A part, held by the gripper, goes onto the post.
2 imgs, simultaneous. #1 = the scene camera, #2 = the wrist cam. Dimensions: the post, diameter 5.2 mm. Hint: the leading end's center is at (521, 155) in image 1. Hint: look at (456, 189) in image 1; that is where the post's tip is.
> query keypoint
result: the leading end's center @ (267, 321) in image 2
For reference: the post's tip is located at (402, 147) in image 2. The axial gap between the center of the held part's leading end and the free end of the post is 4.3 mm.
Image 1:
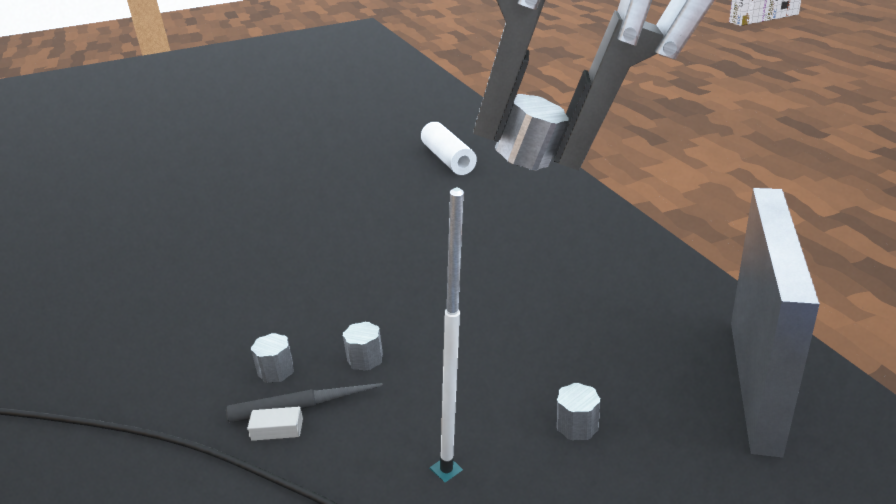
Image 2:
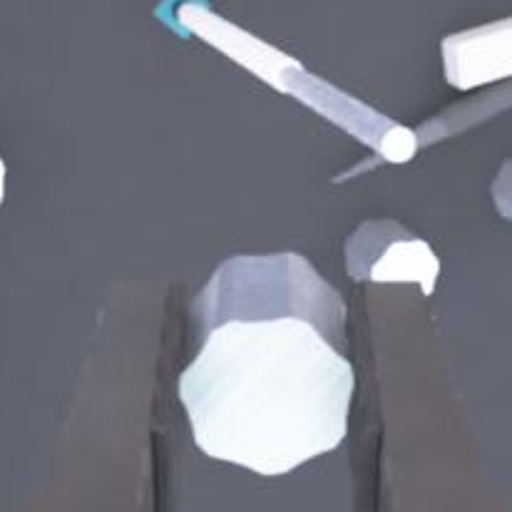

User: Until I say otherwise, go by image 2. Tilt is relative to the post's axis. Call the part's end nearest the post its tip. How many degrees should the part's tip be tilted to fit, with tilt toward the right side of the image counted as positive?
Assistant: -15°
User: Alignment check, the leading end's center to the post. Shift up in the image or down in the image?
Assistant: Up
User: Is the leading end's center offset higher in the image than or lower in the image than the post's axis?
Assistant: Lower
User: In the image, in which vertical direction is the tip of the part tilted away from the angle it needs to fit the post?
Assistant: Up
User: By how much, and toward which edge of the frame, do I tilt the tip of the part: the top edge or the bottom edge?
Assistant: 5° toward the bottom edge
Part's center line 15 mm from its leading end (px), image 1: (535, 121)
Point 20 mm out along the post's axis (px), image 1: (458, 143)
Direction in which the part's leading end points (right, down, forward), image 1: [-0.29, 0.78, 0.55]
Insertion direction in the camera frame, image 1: [-0.02, 0.79, 0.61]
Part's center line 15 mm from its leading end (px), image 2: (267, 372)
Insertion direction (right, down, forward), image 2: [-0.26, -0.18, 0.95]
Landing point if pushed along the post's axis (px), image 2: (259, 310)
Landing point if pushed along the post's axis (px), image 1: (520, 164)
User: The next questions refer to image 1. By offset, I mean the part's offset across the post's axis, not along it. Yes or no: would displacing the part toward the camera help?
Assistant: Yes
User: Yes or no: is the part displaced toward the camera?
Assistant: No
